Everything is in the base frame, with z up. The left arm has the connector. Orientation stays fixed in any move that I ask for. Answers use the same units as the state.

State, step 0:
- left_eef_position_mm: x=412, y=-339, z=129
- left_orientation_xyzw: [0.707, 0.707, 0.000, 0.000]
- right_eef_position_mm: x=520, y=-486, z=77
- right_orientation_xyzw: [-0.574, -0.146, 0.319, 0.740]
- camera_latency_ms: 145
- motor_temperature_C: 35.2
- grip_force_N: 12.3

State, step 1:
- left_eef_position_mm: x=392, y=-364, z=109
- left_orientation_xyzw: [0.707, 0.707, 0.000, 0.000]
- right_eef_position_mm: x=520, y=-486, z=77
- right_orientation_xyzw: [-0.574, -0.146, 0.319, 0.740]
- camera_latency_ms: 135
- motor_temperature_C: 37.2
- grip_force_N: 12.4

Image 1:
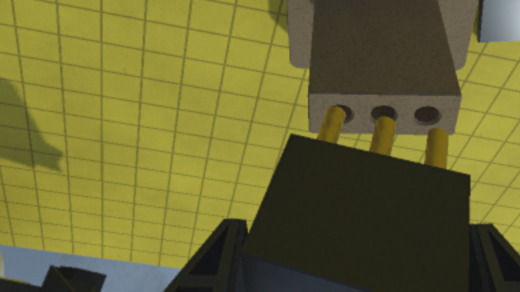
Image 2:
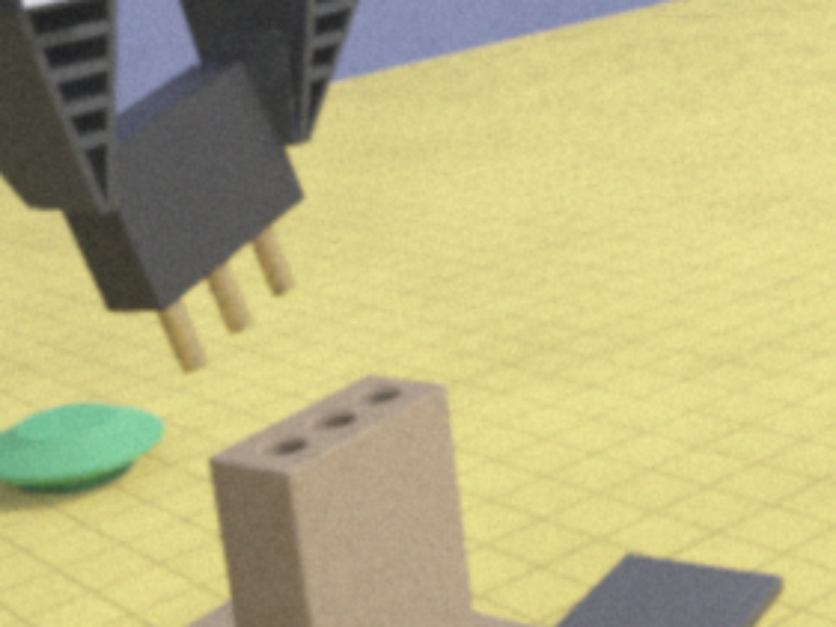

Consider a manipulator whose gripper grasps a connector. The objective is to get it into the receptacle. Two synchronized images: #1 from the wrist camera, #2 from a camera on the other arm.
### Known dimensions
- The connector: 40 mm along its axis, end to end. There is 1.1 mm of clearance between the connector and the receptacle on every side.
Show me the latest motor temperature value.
37.2 C
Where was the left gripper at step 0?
x=412, y=-339, z=129
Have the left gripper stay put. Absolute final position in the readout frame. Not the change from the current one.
x=392, y=-364, z=109
